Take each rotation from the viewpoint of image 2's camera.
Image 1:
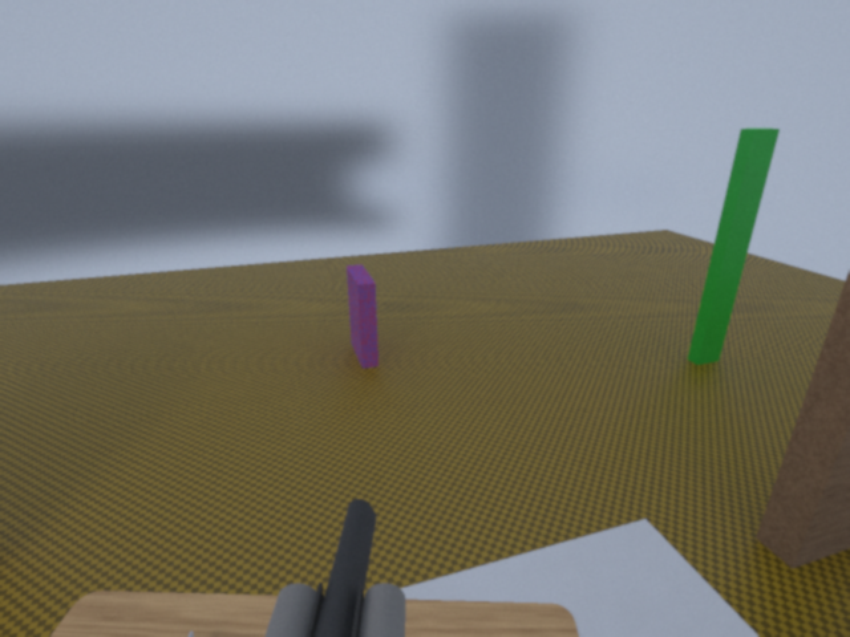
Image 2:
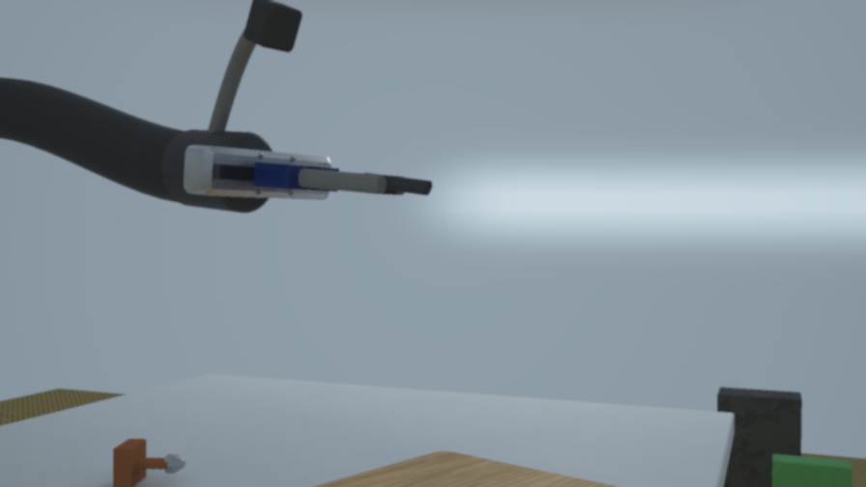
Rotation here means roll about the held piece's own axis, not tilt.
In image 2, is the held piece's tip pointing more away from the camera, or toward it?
Toward

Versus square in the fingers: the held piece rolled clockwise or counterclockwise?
Clockwise

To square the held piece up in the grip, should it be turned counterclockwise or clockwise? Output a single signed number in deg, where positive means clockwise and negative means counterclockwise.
-29
